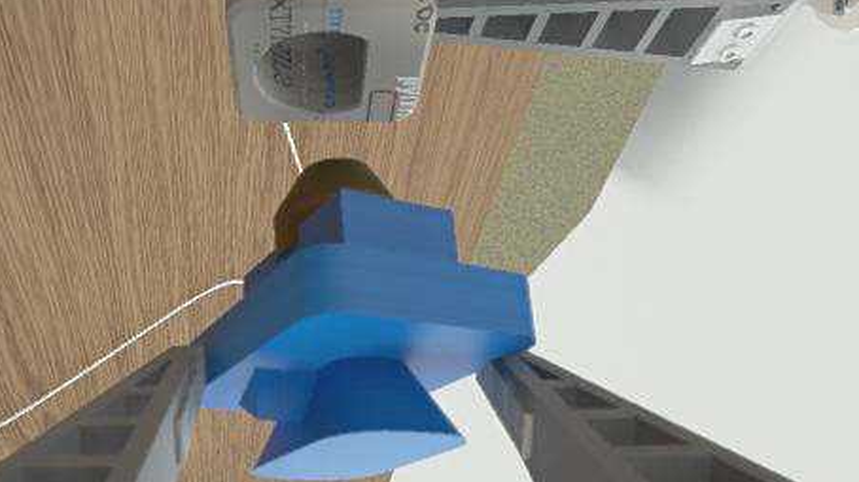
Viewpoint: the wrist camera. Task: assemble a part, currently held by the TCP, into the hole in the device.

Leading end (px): x=335, y=175
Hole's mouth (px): x=322, y=76
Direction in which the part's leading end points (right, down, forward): [-0.05, -0.95, 0.30]
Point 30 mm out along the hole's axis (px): x=326, y=217
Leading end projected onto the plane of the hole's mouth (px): x=333, y=86
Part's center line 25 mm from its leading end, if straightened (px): x=339, y=298

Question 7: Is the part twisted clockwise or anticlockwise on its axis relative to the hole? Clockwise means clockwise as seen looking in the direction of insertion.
Clockwise

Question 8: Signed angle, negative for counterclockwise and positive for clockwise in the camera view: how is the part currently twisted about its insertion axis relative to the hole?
26°

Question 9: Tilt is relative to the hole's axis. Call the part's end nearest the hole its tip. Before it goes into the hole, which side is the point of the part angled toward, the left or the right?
It's angled toward the left.

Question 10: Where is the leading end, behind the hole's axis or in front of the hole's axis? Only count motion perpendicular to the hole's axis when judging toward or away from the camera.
Behind
